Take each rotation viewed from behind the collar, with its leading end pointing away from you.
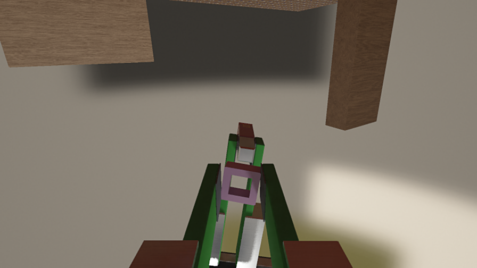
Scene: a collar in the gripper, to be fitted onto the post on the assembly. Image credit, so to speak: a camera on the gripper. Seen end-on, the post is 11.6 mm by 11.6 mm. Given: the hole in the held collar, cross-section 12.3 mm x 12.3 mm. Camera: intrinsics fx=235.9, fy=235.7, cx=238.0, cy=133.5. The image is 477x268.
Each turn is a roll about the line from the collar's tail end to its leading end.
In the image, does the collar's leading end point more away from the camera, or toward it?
away
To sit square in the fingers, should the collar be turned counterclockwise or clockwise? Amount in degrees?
counterclockwise, 8 degrees
